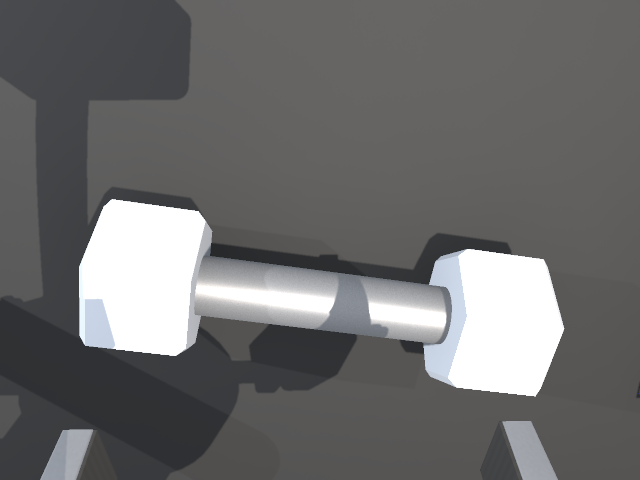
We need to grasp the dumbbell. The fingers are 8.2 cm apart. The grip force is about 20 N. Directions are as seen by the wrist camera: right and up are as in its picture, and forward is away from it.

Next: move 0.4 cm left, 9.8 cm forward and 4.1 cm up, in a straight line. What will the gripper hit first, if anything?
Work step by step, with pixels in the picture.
Path of the gripper's tip: (301, 450) to (300, 252)
Height above the table: 12.7 cm to 2.1 cm
After 7.2 cm, a finger hits the dumbbell at (178, 313).
Answer: The dumbbell
